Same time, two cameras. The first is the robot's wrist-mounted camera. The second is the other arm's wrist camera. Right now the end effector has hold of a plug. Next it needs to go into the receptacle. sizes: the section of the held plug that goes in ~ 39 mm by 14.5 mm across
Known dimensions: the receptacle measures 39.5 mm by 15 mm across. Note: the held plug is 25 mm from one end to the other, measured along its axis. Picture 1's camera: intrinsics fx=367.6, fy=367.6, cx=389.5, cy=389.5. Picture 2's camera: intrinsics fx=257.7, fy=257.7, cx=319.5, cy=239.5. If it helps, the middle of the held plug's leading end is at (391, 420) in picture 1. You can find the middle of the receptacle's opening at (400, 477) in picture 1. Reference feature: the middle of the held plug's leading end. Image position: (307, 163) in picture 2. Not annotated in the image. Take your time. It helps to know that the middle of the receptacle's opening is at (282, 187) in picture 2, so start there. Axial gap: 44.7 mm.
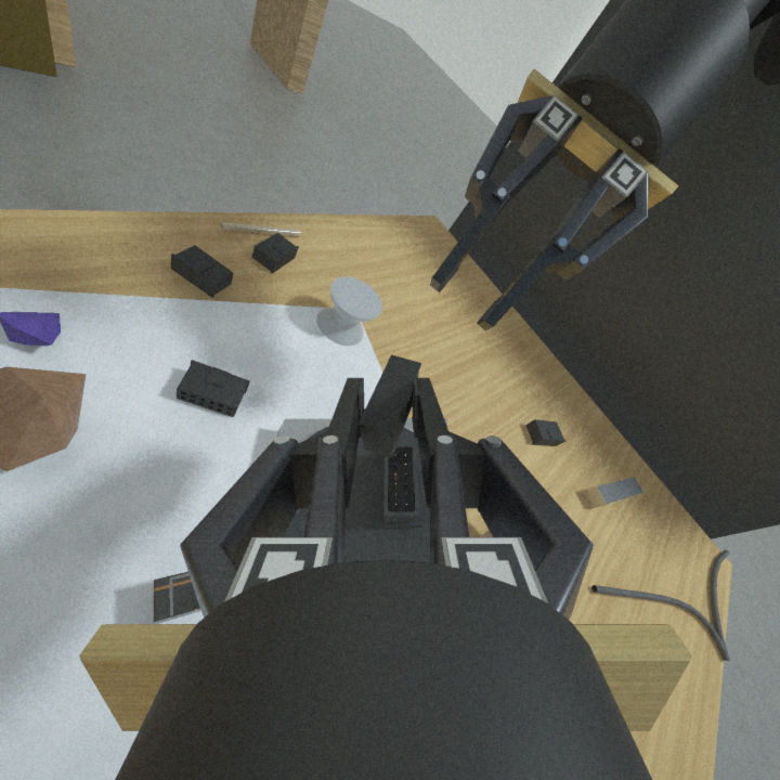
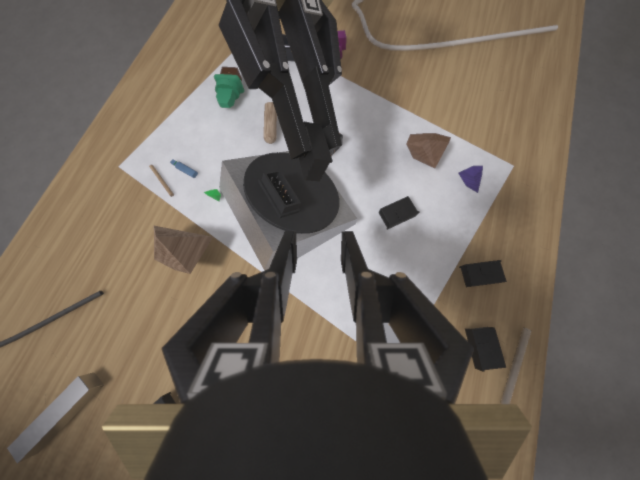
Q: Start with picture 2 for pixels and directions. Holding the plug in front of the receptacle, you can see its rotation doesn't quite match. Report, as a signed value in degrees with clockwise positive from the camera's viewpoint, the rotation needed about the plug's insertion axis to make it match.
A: -20 degrees
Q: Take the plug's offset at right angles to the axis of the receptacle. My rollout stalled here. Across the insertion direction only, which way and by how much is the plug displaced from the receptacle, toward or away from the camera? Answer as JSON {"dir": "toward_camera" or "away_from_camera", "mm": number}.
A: {"dir": "toward_camera", "mm": 4}
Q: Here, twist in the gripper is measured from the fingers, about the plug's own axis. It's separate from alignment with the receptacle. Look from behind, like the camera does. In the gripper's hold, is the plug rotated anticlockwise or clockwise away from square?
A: It's rotated clockwise by 20 degrees.
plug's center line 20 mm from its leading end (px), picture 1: (391, 397)
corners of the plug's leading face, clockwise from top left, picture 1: (391, 386), (417, 394), (391, 459), (362, 449)
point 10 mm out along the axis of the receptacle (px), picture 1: (401, 470)
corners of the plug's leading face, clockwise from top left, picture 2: (295, 145), (310, 147), (320, 181), (304, 180)
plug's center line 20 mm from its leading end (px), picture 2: (315, 145)
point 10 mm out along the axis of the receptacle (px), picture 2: (285, 181)
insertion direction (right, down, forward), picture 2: [-0.38, 0.48, 0.79]
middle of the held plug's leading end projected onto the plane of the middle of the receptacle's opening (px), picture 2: (292, 195)
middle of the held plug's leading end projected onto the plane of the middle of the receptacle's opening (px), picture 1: (391, 459)
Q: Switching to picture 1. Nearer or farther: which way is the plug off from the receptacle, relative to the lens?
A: Farther
